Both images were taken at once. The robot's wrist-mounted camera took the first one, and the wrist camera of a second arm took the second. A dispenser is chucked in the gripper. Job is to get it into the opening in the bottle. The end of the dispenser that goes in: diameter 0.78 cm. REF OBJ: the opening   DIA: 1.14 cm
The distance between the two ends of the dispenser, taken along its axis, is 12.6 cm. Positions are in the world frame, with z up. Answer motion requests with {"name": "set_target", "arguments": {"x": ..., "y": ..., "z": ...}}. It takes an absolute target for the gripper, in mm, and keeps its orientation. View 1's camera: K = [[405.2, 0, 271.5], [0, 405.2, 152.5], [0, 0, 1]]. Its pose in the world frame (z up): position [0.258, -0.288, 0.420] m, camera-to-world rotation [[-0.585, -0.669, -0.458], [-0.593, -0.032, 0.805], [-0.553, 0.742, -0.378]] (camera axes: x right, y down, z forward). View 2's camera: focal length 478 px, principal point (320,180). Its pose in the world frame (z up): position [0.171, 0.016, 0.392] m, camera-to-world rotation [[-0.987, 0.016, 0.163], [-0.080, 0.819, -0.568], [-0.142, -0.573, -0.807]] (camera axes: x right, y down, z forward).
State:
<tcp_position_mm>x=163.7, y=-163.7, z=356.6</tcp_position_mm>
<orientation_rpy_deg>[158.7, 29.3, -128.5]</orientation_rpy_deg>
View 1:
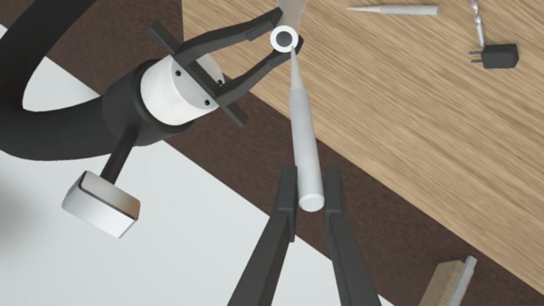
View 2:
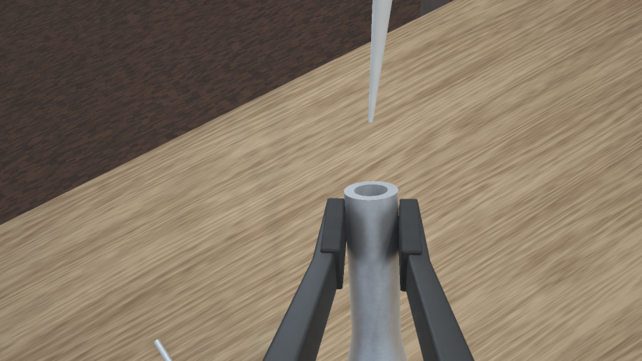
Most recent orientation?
[158.7, 29.3, -128.5]
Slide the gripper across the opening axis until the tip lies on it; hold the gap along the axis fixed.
{"name": "set_target", "arguments": {"x": 163.9, "y": -157.0, "z": 361.4}}
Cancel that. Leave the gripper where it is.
{"name": "set_target", "arguments": {"x": 163.7, "y": -163.7, "z": 356.6}}
